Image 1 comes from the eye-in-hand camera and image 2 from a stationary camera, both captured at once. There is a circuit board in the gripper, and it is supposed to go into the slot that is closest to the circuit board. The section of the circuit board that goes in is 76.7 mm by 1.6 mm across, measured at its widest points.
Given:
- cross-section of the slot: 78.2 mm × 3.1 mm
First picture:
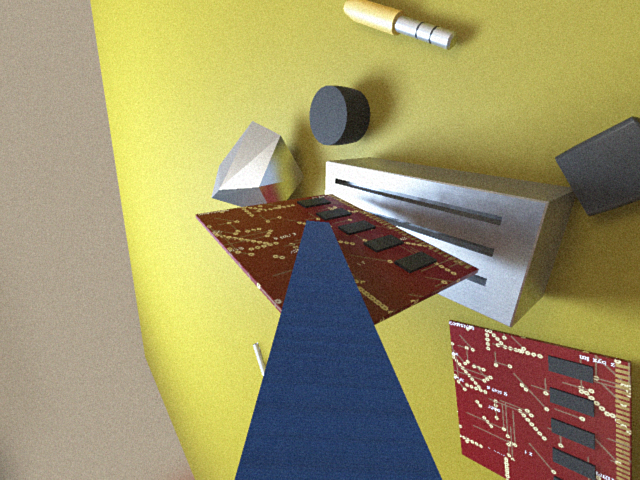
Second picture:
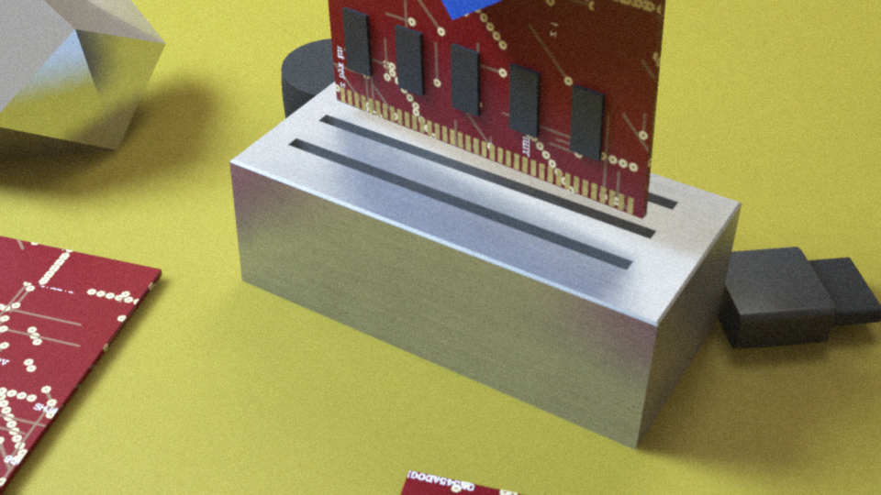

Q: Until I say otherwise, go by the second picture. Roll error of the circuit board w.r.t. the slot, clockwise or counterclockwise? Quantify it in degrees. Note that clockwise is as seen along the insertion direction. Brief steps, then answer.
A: Across its leading end, its midline runs from [344, 101] to [636, 214]
Matched to the slot, that would run from [332, 110] to [647, 203]
So it's rolled about 7° clockwise
Final answer: 7° clockwise
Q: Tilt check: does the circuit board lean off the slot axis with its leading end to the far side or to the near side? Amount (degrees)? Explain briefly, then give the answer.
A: If it were straight, the circuit board would be seen about 56° from end-on
It's seen about 57° from end-on
Its back end leans 57 - 56 = 1° to the far side, so its leading end points to the near side
Final answer: 1° to the near side
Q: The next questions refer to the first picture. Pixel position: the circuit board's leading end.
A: [390, 225]
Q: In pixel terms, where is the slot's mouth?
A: [397, 222]
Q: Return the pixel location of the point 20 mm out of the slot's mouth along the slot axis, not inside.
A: [365, 232]
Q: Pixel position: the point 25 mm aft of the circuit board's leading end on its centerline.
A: [344, 237]
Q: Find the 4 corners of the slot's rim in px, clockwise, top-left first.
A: [334, 199], [493, 248], [491, 257], [333, 205]
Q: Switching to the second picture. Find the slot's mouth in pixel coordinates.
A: [477, 172]
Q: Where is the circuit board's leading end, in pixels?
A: [480, 154]
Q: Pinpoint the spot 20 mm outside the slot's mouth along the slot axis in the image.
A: [482, 89]
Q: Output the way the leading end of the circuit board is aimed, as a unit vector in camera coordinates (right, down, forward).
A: [0.03, 0.80, 0.60]
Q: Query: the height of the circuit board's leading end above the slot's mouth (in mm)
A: 4.8
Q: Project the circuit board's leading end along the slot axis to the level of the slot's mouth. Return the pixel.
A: [479, 173]
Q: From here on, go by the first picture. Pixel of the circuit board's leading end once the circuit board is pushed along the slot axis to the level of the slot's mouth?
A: [397, 223]
